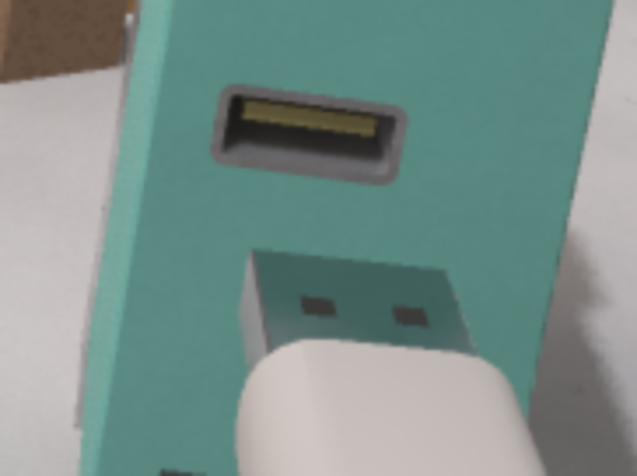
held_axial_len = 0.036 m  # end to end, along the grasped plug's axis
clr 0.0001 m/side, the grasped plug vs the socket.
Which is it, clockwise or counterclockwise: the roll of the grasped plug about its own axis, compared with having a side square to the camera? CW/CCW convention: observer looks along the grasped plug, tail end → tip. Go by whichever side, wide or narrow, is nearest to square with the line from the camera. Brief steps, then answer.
Across its tip, its midline runs from x=243, y=281 to x=440, y=301
Square to the camera, that would run from x=244, y=318 to x=440, y=264
So it's rolled about 23° clockwise
=> Clockwise
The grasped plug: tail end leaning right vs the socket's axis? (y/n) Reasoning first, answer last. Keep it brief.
Tip at x=342, y=291
10 mm back along its center line: x=369, y=394
If it were straight, that would be at x=360, y=393
The difference has a component of 8.9 px right
At about 18.59 px/mm, that's 8.9 / 18.59 = 0.5 mm
Its tail end leans asin(0.5 / 10) = 3° that way, so its tip points left
=> Yes
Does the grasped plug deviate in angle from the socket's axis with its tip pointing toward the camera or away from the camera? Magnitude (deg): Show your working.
Tip at x=342, y=291
10 mm back along its center line: x=369, y=394
If it were straight, that would be at x=360, y=393
The difference has a component of 3.2 px away from the camera
At about 16.75 px/mm, that's 3.2 / 16.75 = 0.2 mm
Its tail end leans asin(0.2 / 10) = 1° that way, so its tip points toward the camera
=> Toward, 1°
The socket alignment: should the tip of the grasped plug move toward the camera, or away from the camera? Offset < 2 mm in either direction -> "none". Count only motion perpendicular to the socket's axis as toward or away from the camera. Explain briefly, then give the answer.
Tip at x=342, y=291, socket at x=308, y=134
Gap along the axis ≈ 23.4 mm
Pushed straight in, it lands at x=311, y=114
Its miss has a component of 19.5 px toward the camera
Scale that way ≈ 12.88 px/mm
Offset = 19.5 / 12.88 = 1.5 mm
=> none
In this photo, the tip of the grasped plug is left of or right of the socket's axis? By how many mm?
Right, 0.5 mm
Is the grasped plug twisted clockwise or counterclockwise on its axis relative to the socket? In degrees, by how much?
0°
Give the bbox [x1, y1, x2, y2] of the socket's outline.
[220, 93, 397, 175]
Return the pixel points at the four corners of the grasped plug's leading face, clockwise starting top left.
x=249, y=246, x=447, y=267, x=433, y=335, x=236, y=315
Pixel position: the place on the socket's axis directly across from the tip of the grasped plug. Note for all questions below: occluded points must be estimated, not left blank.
x=338, y=315
